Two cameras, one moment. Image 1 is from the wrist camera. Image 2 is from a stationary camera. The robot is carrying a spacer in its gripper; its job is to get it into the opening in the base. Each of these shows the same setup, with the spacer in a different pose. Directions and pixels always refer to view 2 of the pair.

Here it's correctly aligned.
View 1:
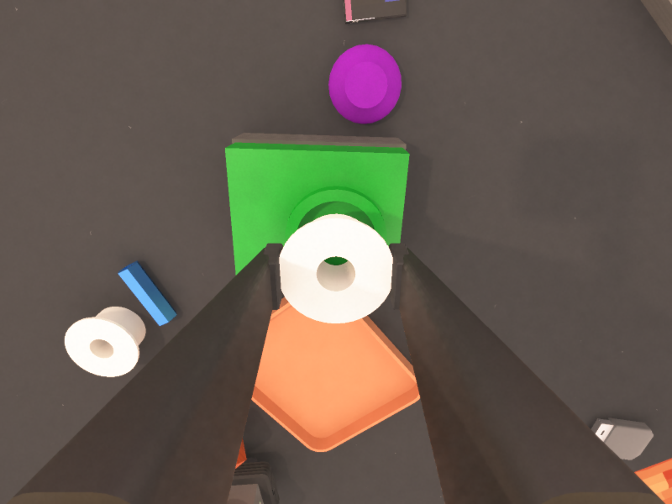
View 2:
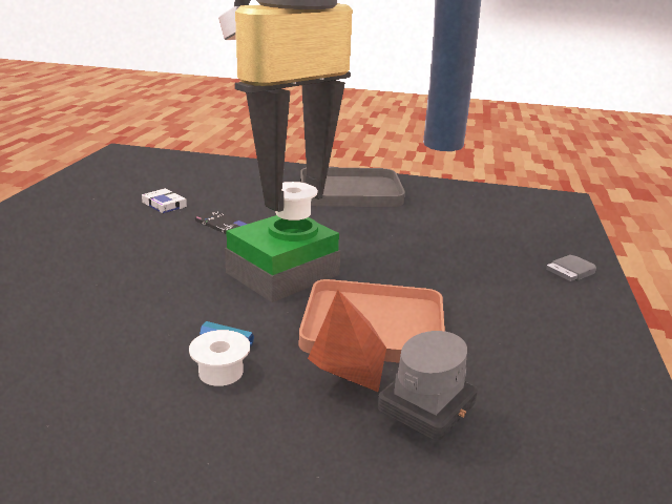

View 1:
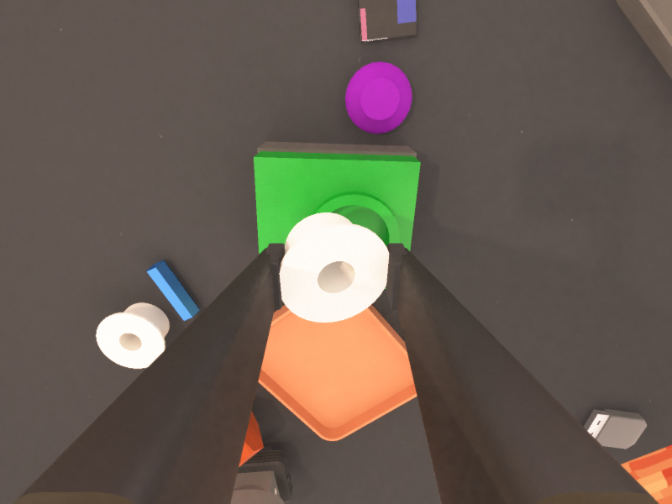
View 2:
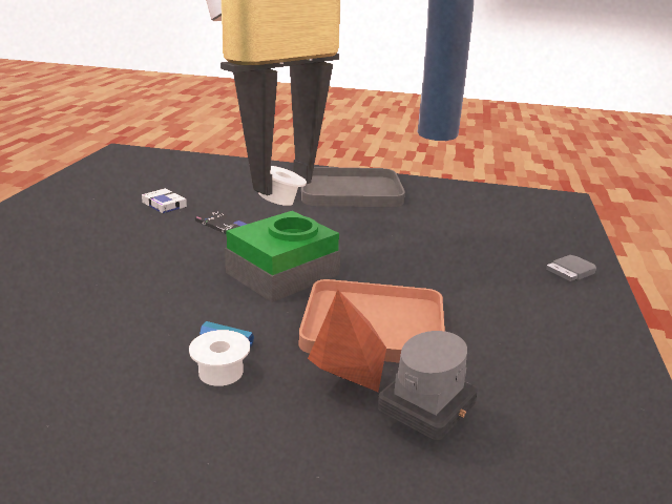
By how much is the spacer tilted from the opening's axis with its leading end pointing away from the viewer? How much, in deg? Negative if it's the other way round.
-4
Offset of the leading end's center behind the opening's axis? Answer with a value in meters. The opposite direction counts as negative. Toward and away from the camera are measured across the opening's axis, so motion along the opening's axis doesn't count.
-0.004
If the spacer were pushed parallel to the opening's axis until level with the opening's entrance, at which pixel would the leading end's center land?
(276, 226)

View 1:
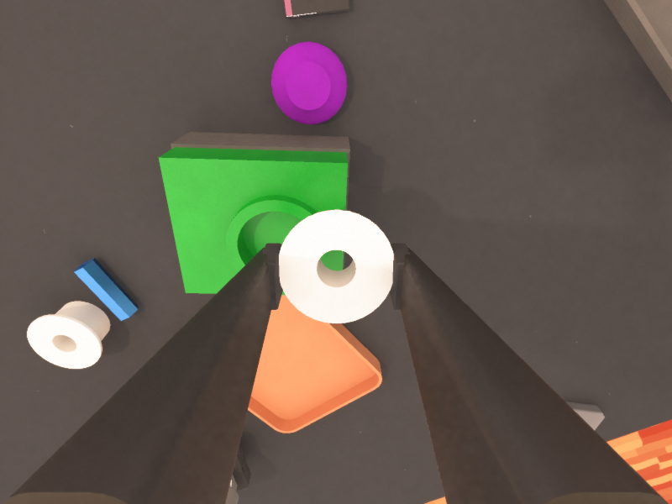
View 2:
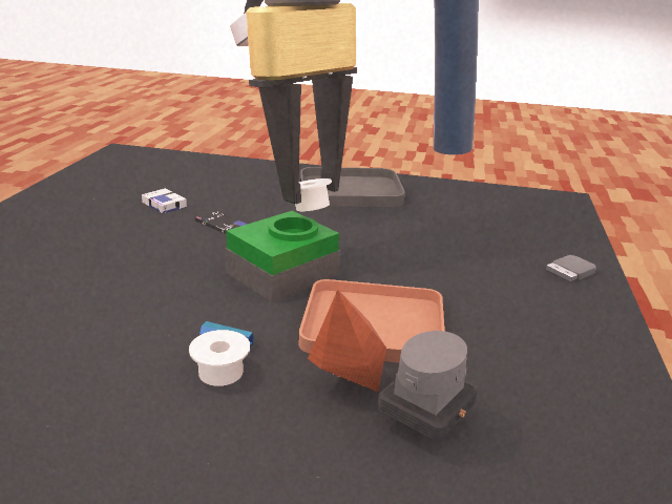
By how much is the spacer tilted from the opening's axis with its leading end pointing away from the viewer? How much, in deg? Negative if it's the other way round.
-11
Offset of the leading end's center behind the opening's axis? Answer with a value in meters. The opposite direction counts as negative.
0.022
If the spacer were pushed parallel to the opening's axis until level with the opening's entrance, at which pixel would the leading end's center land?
(312, 216)

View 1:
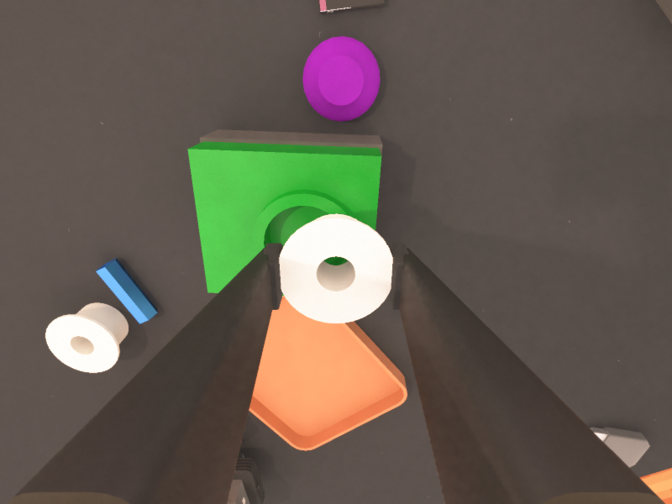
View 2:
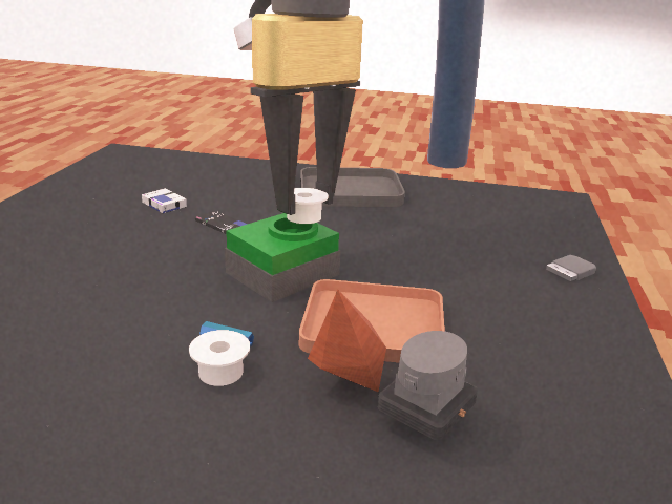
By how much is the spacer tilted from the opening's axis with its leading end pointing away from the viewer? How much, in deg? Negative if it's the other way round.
-3
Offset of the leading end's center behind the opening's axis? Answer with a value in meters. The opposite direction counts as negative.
0.010
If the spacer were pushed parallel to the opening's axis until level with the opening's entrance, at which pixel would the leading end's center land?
(304, 221)

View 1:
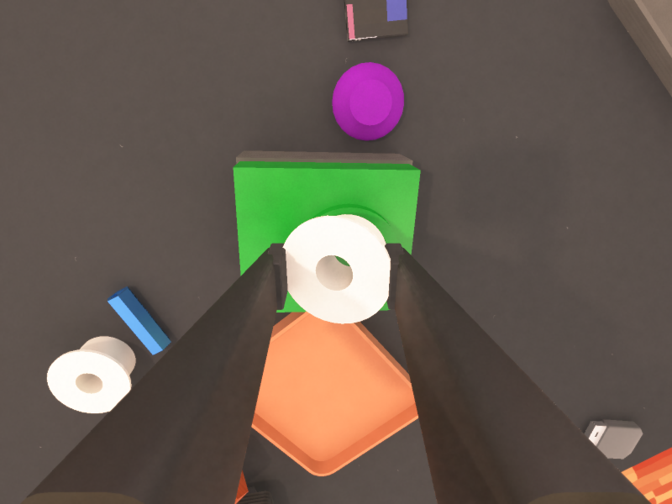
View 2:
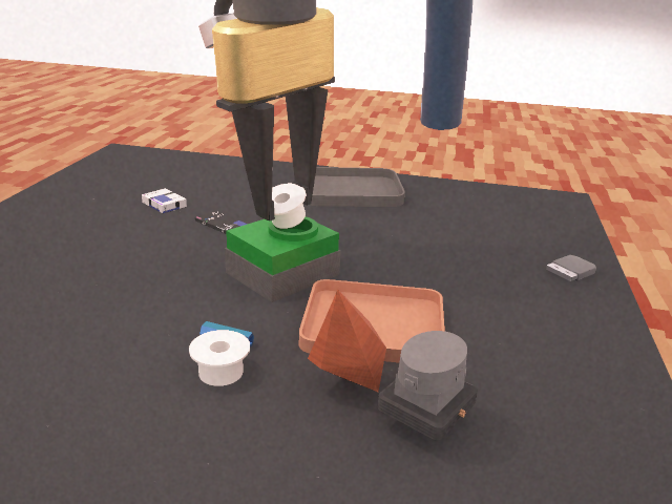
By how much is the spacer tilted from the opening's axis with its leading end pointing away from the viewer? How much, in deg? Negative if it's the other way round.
15
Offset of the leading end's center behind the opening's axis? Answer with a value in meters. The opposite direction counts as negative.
0.005
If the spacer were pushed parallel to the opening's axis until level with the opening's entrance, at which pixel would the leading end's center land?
(288, 222)

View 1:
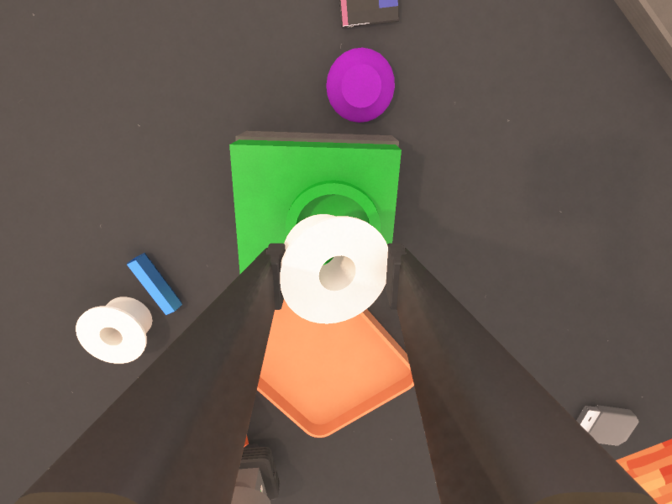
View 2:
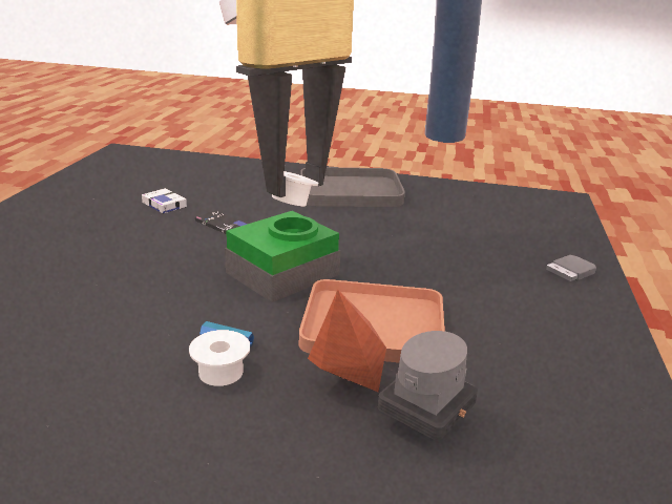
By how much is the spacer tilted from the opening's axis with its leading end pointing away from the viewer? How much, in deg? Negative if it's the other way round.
-13
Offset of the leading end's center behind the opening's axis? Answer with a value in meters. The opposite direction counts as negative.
-0.004
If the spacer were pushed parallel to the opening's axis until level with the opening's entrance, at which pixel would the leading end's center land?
(288, 226)
